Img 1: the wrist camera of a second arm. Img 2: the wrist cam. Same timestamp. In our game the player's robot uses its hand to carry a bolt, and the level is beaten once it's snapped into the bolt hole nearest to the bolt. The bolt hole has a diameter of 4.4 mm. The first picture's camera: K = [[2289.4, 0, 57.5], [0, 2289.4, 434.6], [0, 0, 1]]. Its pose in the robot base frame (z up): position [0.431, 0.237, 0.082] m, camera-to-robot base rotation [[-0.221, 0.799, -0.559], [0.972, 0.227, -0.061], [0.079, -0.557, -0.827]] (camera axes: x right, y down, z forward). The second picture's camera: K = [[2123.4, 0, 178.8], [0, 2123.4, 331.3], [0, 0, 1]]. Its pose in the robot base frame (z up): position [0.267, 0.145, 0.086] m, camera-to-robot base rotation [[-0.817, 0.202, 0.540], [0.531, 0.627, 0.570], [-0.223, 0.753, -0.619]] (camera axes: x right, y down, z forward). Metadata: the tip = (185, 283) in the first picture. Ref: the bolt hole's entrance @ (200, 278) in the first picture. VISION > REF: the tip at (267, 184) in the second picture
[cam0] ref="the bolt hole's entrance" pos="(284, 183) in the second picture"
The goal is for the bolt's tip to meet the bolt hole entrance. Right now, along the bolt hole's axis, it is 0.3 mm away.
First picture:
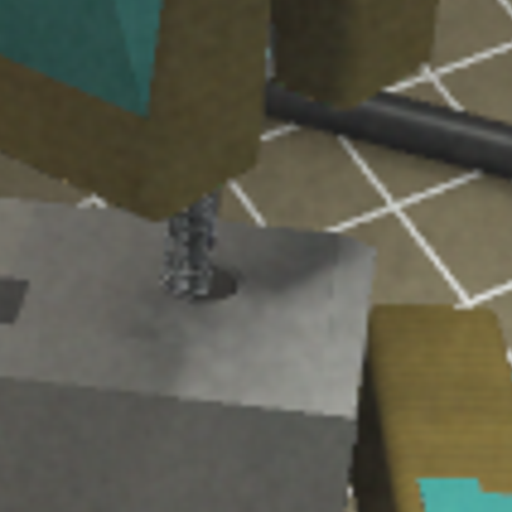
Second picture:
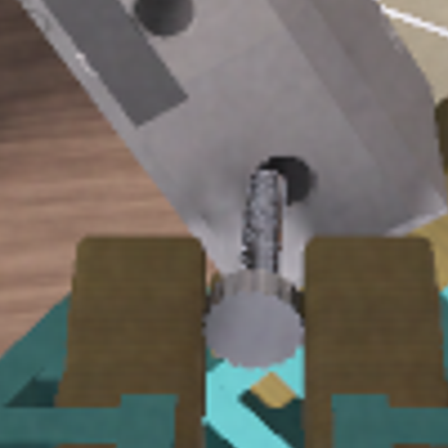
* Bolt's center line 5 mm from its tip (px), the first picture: (192, 215)
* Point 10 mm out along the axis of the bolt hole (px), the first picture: (210, 131)
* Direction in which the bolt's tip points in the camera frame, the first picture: [-0.04, 0.74, 0.68]
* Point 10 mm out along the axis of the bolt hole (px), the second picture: (286, 253)
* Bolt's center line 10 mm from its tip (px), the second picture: (259, 264)
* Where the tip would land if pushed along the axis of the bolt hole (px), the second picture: (267, 182)
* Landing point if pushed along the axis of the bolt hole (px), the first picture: (185, 287)

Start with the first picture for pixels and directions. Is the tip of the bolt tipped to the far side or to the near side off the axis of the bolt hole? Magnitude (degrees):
6° to the far side

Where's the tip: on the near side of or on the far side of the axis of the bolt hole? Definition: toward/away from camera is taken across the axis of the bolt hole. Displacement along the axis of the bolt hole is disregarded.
Near side

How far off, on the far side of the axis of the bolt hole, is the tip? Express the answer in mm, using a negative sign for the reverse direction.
-1.0

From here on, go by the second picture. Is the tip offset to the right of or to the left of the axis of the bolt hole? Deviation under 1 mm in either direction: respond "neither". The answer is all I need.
Left

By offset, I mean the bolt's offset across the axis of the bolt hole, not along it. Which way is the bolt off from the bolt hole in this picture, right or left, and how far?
Left, 1.3 mm

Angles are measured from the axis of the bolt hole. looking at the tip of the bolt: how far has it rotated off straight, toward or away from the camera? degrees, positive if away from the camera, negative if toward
-5°
